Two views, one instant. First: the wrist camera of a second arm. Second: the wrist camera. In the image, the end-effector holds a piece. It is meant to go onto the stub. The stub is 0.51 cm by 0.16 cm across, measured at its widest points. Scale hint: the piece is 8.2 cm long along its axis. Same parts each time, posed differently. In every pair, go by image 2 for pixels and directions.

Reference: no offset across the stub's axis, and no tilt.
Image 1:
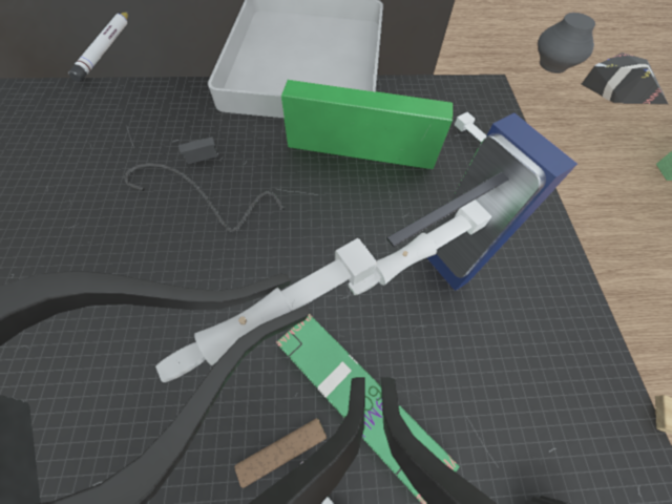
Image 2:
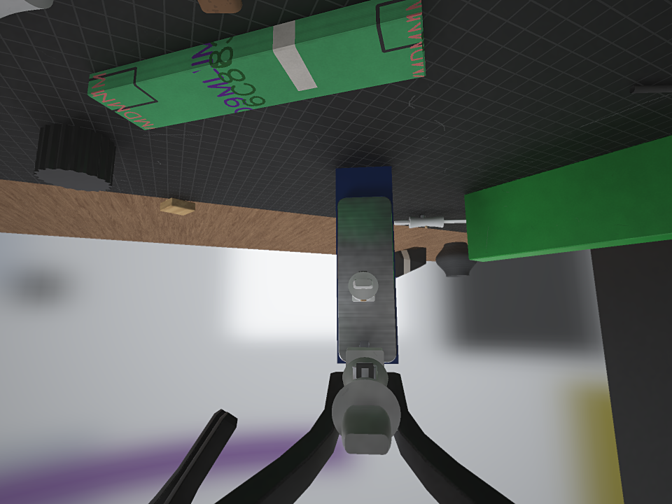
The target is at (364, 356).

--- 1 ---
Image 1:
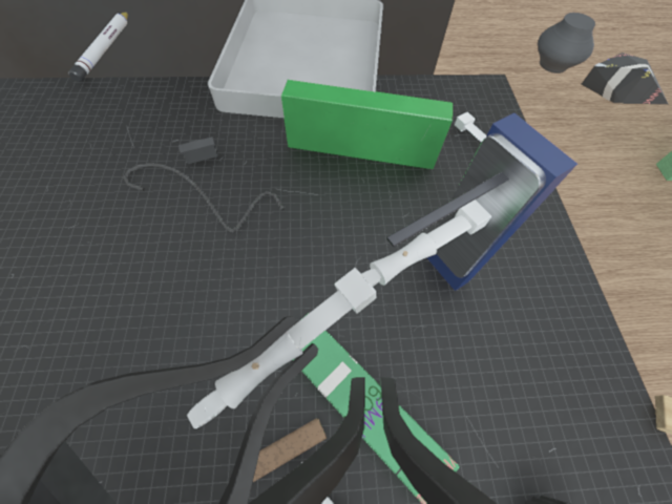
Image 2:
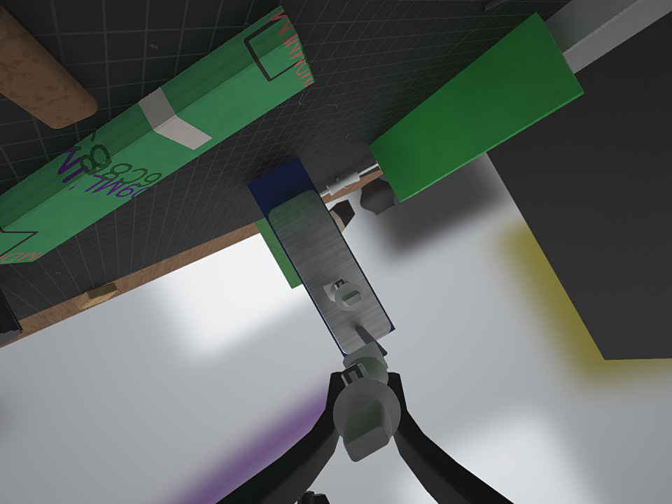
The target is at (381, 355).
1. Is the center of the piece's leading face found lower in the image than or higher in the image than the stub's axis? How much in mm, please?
Higher, 2.3 mm
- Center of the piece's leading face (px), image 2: (365, 360)
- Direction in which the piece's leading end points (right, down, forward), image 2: [0.09, 0.17, 0.98]
